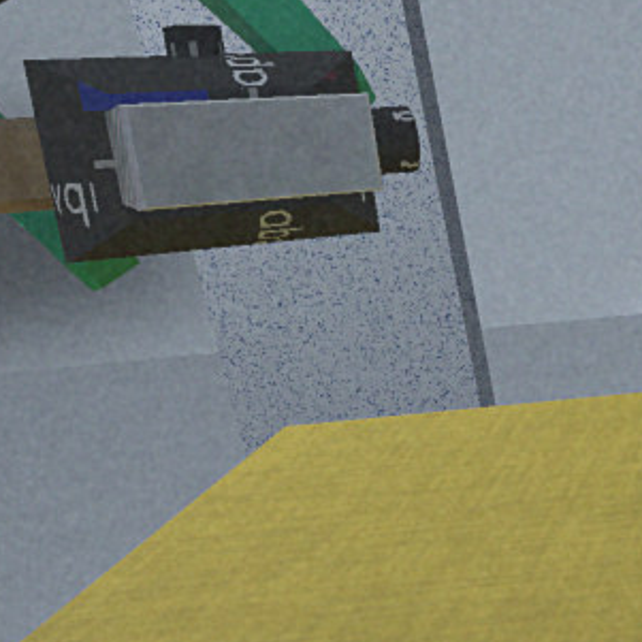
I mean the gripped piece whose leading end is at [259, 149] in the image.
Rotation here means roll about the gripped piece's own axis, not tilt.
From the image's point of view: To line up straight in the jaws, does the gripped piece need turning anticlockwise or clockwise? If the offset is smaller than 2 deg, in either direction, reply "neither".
Anticlockwise
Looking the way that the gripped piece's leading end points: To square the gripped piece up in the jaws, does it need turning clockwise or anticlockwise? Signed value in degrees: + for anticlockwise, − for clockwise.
-31
